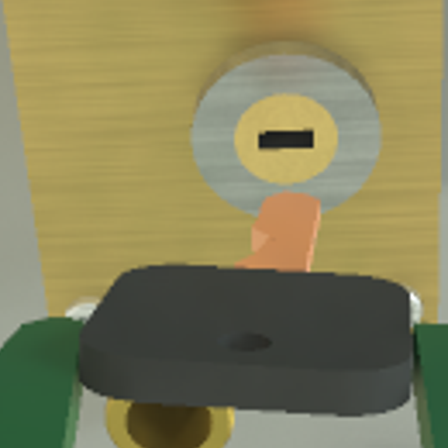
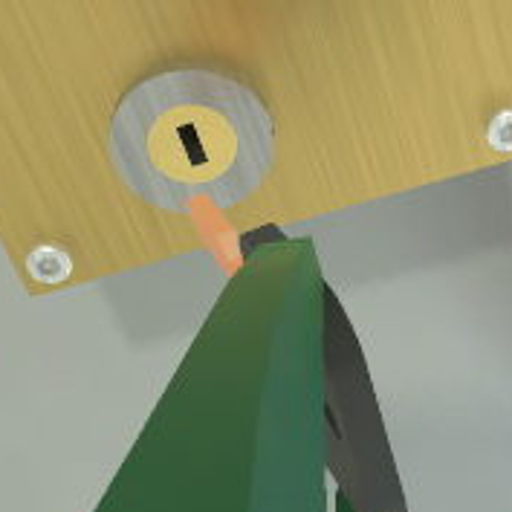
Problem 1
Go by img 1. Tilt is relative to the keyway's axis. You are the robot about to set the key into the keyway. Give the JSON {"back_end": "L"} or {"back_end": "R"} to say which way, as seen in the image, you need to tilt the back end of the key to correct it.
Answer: {"back_end": "R"}
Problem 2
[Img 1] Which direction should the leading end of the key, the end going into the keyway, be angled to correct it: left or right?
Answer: left
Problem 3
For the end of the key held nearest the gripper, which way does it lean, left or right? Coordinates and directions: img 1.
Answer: left
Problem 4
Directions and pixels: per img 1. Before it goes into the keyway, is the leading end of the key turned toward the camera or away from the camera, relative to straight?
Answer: away
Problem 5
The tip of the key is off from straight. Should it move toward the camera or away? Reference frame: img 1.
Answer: toward
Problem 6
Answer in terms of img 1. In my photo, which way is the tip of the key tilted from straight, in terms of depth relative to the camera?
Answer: Away from the camera
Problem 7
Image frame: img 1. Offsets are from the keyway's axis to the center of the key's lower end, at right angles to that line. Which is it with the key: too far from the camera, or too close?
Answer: Too close to the camera, 0.9 mm.
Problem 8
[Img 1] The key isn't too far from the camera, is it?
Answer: No, it isn't.
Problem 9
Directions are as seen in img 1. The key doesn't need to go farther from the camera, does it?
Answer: Yes, it does.
